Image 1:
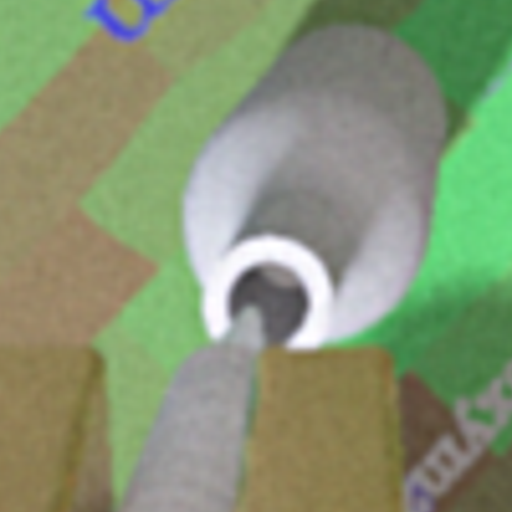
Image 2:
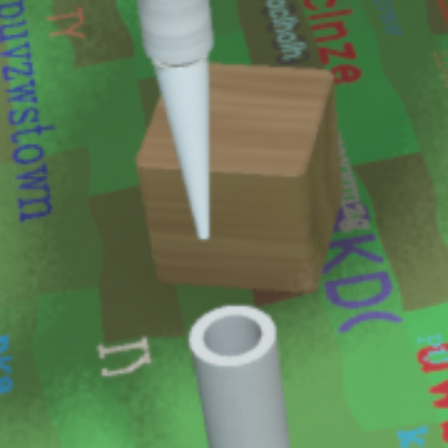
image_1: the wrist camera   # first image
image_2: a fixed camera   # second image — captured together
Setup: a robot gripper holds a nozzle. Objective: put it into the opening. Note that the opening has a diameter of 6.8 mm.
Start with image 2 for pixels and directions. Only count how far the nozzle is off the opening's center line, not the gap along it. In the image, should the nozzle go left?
No
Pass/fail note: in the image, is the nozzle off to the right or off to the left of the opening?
Off to the left
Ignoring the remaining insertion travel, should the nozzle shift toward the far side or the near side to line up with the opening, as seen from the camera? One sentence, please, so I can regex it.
It should shift toward the near side.
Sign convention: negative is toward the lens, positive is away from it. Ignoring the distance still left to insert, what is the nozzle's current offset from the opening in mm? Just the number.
1.5
